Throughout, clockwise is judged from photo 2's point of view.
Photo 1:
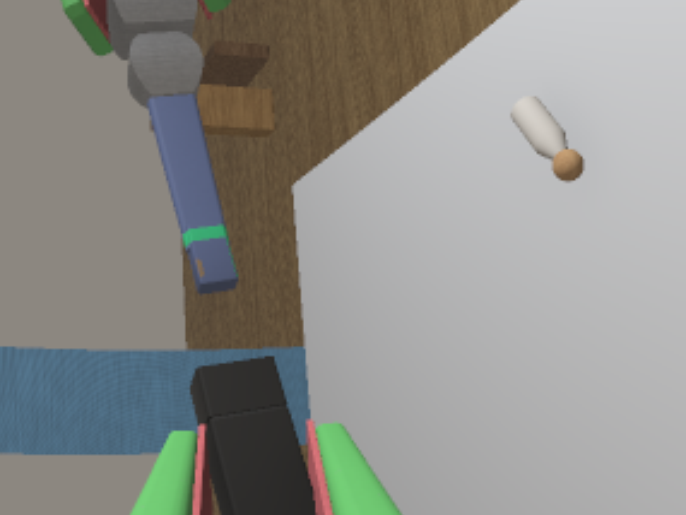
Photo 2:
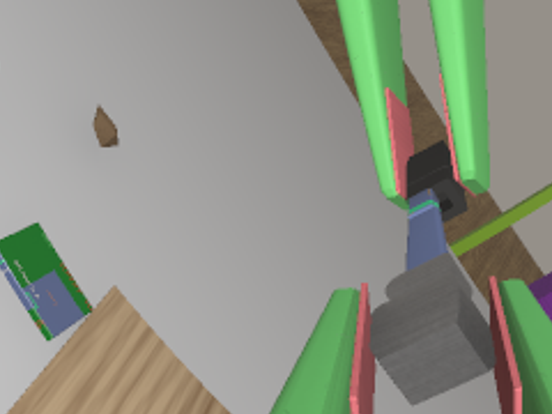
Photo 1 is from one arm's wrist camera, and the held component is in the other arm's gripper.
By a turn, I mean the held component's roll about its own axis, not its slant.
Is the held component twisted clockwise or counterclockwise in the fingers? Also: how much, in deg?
26.3 degrees counterclockwise

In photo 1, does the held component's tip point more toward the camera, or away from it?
Toward

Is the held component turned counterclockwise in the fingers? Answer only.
Yes
